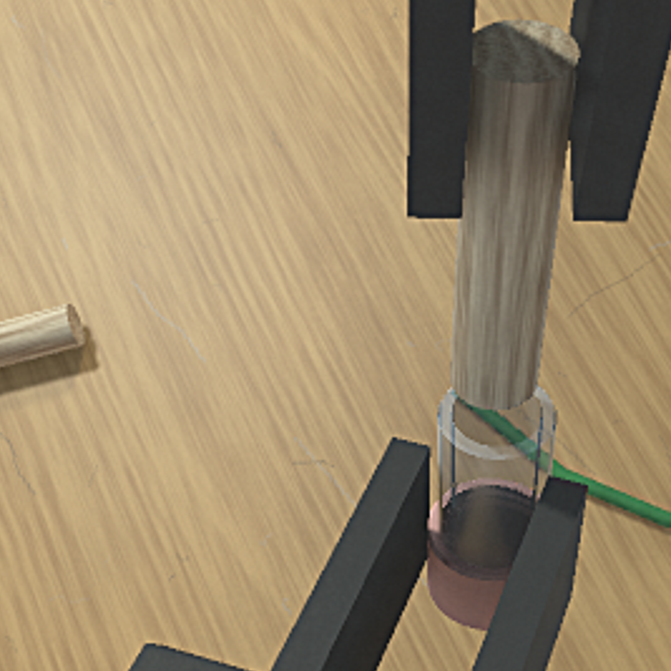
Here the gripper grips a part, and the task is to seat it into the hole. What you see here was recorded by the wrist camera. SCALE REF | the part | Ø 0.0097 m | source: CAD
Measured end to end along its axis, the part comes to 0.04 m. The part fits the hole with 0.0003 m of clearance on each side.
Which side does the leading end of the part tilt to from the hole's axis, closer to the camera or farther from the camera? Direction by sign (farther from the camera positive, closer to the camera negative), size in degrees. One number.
1
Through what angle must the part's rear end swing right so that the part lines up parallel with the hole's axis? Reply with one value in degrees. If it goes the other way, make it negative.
-2
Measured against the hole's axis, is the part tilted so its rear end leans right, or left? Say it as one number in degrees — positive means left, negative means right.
-2
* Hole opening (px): x=497, y=412
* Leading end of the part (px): x=493, y=377
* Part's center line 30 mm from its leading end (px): x=514, y=146
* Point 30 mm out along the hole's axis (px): x=507, y=192
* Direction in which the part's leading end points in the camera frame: [-0.01, 0.61, 0.79]
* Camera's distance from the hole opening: 14.5 cm
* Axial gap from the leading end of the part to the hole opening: 5.6 mm
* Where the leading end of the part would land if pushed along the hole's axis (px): x=492, y=413
